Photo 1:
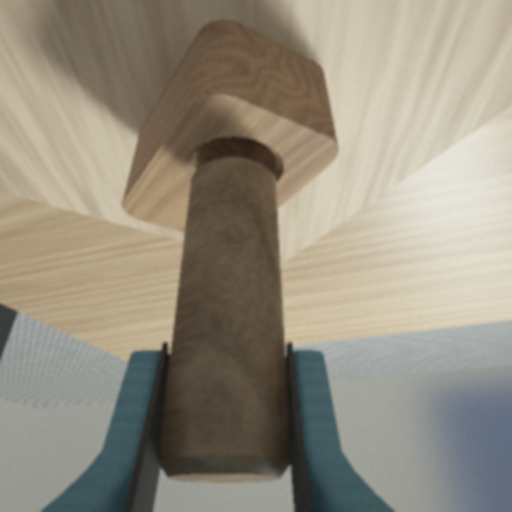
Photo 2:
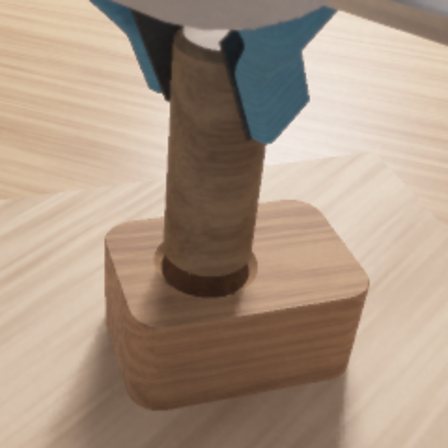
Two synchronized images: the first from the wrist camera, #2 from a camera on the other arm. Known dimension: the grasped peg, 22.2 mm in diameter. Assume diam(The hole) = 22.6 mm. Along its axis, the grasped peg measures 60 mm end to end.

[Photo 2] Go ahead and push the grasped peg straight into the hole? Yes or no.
Yes. It's lined up and straight, so push it straight in.
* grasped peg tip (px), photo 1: x=233, y=178
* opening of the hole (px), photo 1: x=234, y=169
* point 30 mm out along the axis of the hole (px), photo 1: x=230, y=280
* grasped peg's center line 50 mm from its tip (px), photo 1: x=226, y=407
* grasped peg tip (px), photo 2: x=206, y=253
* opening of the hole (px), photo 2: x=205, y=261
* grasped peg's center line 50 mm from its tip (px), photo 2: x=223, y=74
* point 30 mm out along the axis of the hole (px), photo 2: x=214, y=163
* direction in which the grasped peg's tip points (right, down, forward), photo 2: [-0.01, 0.80, 0.59]
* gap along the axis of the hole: 3.0 mm
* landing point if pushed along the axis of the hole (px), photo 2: x=205, y=261
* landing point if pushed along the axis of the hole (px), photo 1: x=234, y=169
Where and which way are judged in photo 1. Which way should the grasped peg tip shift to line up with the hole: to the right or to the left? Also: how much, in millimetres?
0.0 mm
